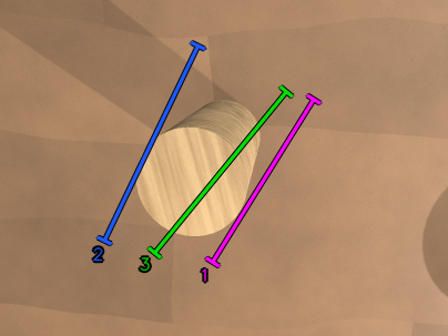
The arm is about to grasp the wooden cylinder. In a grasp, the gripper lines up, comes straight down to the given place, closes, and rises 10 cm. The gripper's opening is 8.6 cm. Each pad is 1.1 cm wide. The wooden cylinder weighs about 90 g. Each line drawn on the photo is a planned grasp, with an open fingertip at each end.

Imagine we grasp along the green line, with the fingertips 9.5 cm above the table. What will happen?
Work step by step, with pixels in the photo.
Open fingertips: (154, 252) and (286, 91)
Way in: clear.
The fingers overlap it by 2.5 cm from their tips.
Width at the pads: 3.9 cm
Once gripped, the pads press on it about 5° from head-on.
Weight: about 90 g
Center of mass: (211, 155), 0.6 cm horizontally from the middle of where it's gripped
The pads can hold that.
Answer: It's held firmly, and lifts cleanly.
